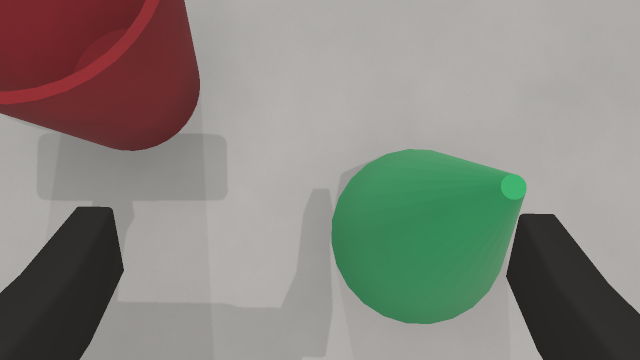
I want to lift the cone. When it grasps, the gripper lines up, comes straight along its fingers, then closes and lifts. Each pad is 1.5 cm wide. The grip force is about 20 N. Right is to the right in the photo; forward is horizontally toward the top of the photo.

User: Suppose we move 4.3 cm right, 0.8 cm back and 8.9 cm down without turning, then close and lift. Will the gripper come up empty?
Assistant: Yes.
